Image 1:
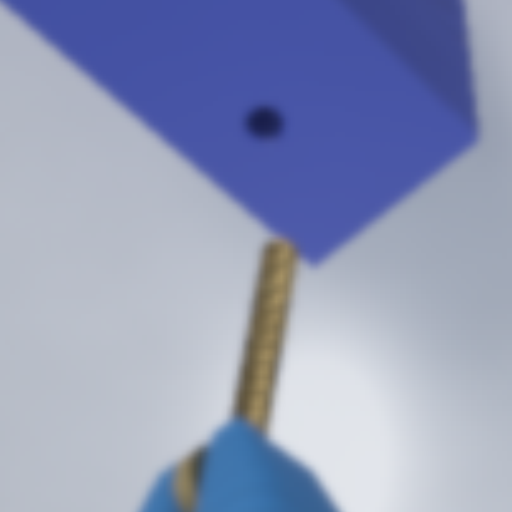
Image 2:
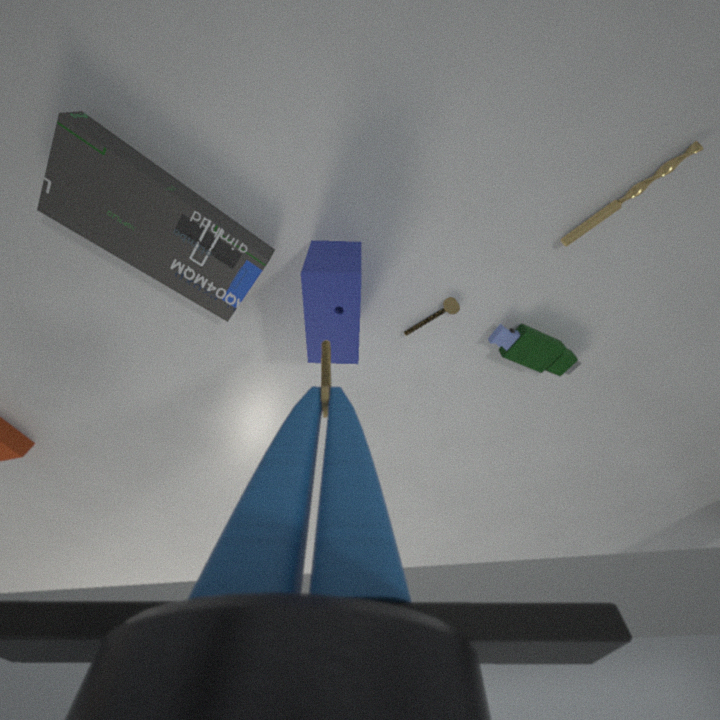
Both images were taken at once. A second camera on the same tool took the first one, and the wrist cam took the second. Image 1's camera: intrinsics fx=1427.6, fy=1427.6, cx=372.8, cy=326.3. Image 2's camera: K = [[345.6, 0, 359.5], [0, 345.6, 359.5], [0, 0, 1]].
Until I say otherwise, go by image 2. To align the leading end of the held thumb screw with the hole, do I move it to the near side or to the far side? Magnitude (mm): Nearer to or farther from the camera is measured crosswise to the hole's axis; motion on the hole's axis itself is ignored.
far side, 0.4 mm
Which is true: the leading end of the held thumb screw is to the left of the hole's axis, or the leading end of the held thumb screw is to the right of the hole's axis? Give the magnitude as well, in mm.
left, 4.1 mm
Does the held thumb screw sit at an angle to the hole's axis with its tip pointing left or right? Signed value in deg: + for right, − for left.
-4
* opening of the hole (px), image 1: [264, 124]
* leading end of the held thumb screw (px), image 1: [280, 251]
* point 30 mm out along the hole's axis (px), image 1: [246, 271]
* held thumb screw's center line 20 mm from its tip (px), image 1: [257, 385]
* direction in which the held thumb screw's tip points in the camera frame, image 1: [0.06, -0.65, 0.75]
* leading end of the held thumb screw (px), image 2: [326, 343]
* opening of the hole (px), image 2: [339, 310]
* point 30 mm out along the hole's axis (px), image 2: [335, 346]
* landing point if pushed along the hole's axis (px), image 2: [330, 309]
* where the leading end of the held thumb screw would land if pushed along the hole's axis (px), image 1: [293, 109]
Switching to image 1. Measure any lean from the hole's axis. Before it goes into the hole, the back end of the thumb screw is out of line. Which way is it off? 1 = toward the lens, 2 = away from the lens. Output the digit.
2
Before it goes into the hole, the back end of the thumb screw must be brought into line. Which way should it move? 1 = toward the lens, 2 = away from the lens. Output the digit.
1
